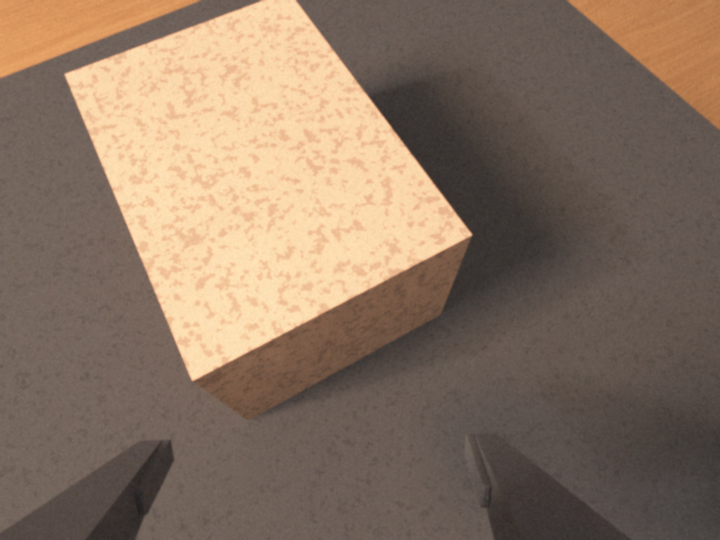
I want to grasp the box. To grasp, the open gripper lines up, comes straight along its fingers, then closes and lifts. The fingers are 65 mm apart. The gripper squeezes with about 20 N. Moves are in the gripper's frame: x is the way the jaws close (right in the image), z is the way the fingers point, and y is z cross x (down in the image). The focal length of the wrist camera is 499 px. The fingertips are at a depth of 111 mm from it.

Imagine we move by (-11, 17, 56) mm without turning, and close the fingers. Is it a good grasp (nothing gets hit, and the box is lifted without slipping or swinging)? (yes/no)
no

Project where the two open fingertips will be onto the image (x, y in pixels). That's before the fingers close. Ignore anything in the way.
(205, 378) and (396, 374)

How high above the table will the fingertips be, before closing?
40 mm
